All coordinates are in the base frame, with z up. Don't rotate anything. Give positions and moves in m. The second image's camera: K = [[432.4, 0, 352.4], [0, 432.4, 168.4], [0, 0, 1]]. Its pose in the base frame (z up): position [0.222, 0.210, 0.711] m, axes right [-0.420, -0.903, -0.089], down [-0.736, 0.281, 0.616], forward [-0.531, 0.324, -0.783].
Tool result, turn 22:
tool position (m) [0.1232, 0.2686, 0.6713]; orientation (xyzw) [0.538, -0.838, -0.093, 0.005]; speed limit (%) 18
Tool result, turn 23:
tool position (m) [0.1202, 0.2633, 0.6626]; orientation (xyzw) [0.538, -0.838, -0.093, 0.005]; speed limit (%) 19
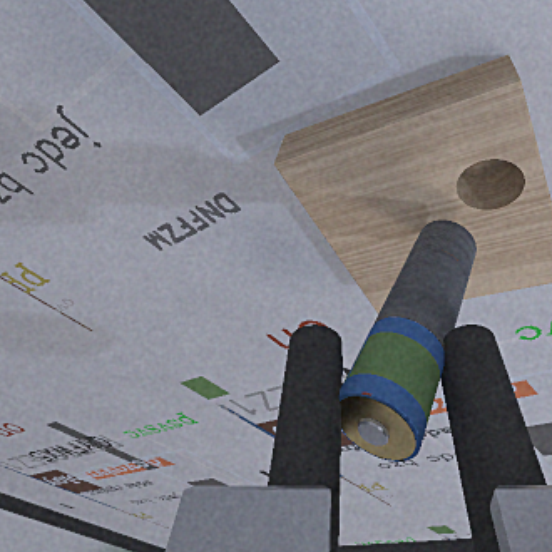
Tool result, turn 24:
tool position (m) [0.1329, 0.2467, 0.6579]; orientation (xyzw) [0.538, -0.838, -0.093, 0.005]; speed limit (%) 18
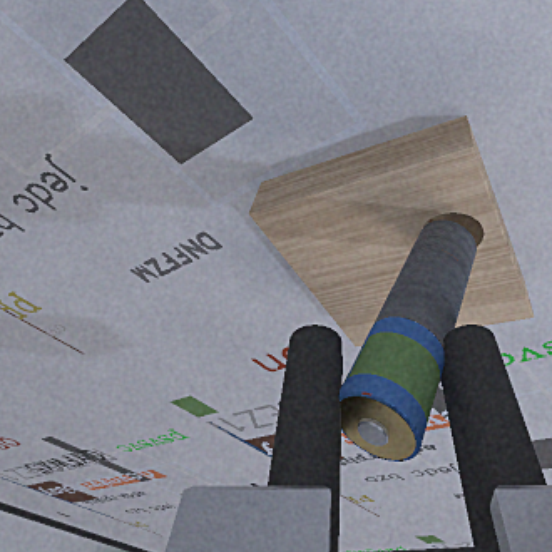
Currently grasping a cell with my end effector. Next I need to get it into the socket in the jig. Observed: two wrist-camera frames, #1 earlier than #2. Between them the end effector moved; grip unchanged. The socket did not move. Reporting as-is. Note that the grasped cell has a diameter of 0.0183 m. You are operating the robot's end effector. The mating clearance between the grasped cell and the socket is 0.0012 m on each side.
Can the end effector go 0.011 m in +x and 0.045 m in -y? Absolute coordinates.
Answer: [0.1439, 0.2017, 0.6579]

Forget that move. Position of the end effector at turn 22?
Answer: [0.1232, 0.2686, 0.6713]

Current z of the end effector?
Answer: 0.6579 m

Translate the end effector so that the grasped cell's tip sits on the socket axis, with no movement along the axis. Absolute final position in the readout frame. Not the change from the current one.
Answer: [0.1296, 0.2456, 0.6579]
